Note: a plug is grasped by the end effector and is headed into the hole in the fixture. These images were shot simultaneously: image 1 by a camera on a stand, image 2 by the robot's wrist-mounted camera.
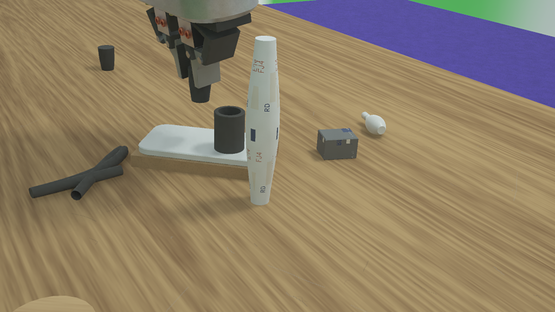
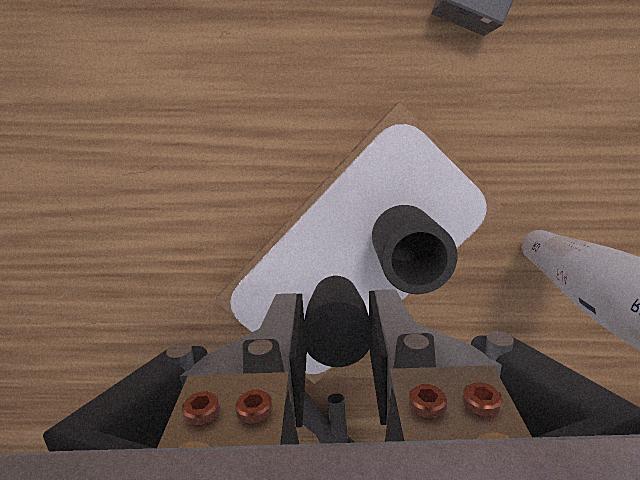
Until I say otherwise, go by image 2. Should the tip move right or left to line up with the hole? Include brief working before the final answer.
Tip at [335, 296], hole at [419, 259]
Gap along the axis ≈ 2.0 mm
Pushed straight in, it lands at [335, 293]
Its miss has a component of 90.5 px left
Scale that way ≈ 3.57 px/mm
Offset = 90.5 / 3.57 = 25.4 mm
Final answer: right

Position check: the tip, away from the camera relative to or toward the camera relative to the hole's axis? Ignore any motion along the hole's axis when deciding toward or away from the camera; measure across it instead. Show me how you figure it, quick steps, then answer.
Image 2: tip at [335, 296], hole at [419, 259]
Image 1: tip at [200, 99], hole at [229, 111]
Let g be the gap along the axis, d the offset away from image 2's camera, and s the offset to the right in image 2
s ≈ -25.4 mm
In image 2 it looks -4.2 mm out along the axis: 0.35 g + 0.89 d + 0.27 s = -4.2
In image 1 it looks 7.4 mm out along the axis: 0.93 g - 0.27 d - 0.24 s = 7.4
Solving: g = 2.0 mm, d = 2.2 mm
Final answer: away

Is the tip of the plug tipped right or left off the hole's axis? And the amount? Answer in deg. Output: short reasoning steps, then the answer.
Tip at [335, 296]
20 mm back along its center line: [337, 328]
If it were straight, that would be at [337, 328]
The difference has a component of 0.0 px left
At about 4.21 px/mm, that's 0.0 / 4.21 = 0.0 mm
Its back end leans asin(0.0 / 20) = 0° that way
Final answer: 0°
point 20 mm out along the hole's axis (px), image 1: [229, 82]
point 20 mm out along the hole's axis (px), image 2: [437, 284]
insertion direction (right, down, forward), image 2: [0.02, -0.25, 0.97]
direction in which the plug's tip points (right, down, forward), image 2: [0.02, -0.25, 0.97]
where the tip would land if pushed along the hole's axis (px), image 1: [200, 102]
